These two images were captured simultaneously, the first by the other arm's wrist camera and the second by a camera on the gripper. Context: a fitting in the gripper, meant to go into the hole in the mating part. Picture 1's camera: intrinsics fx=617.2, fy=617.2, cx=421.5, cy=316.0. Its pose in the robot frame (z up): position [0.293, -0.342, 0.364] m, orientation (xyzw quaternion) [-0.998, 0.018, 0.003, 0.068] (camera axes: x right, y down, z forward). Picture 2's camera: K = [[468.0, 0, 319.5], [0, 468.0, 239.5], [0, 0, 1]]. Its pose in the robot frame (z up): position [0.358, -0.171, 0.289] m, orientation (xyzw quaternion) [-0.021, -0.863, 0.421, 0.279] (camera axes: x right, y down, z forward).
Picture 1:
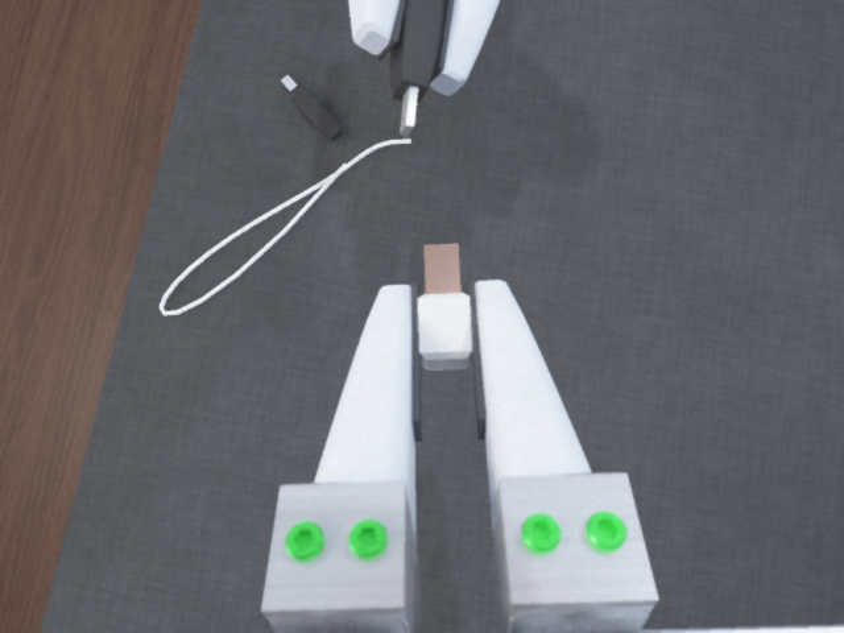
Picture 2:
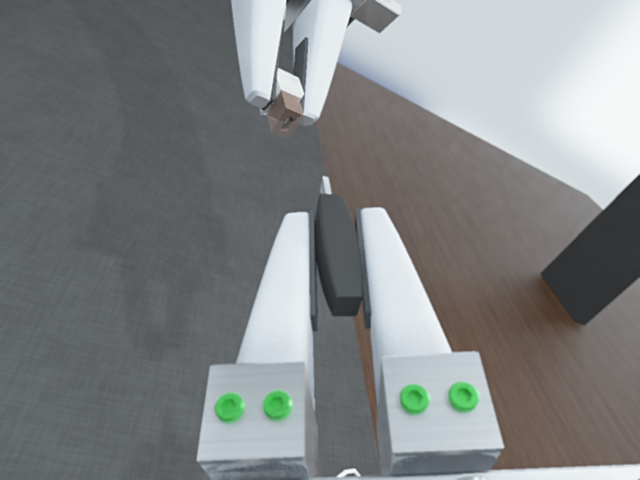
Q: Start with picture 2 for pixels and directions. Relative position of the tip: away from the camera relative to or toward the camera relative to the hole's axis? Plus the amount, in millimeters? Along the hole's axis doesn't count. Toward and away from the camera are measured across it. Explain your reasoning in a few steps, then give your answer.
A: Picture 2: tip at [324, 183], hole at [287, 124]
Picture 1: tip at [406, 130], hole at [441, 253]
Let g be the gap along the axis, d the offset away from picture 2's camera, and s the offset to the right in picture 2
s ≈ 6.0 mm
In picture 2 it looks 19.4 mm out along the axis: 0.59 g + 0.81 d - 0.03 s = 19.4
In picture 1 it looks 27.6 mm out along the axis: 0.93 g - 0.27 d + 0.26 s = 27.6
Solving: g = 28.9 mm, d = 3.1 mm
So: 3.1 mm away
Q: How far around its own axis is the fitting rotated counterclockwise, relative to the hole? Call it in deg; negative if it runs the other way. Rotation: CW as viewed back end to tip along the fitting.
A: 24
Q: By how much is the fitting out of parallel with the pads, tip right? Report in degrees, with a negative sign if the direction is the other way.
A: -5
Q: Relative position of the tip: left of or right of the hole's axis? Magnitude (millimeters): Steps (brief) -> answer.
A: Tip at [324, 183], hole at [287, 124]
Gap along the axis ≈ 29.0 mm
Pushed straight in, it lands at [306, 126]
Its miss has a component of 17.6 px right
Scale that way ≈ 2.95 px/mm
Offset = 17.6 / 2.95 = 6.0 mm
So: 6.0 mm right
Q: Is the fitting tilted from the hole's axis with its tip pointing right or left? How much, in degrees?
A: 5° right
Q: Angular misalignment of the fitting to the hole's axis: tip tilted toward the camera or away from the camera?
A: Away
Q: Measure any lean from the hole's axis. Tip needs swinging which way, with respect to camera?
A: Toward the camera.
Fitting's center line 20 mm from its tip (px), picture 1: [413, 54]
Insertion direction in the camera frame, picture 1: [0.03, 0.96, -0.27]
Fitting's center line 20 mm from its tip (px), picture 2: [332, 229]
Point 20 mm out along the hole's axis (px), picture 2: [297, 161]
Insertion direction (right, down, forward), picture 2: [-0.20, -0.74, 0.64]
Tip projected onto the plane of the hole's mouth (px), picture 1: [410, 252]
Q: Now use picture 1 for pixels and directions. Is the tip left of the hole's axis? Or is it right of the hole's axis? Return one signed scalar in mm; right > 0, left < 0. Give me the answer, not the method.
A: -6.6
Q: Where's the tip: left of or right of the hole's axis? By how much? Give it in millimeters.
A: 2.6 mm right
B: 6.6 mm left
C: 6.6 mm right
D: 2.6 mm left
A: B
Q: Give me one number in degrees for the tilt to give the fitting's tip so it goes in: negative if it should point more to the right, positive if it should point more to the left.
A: -7°
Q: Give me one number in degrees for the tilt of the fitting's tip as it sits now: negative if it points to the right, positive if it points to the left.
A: +7°
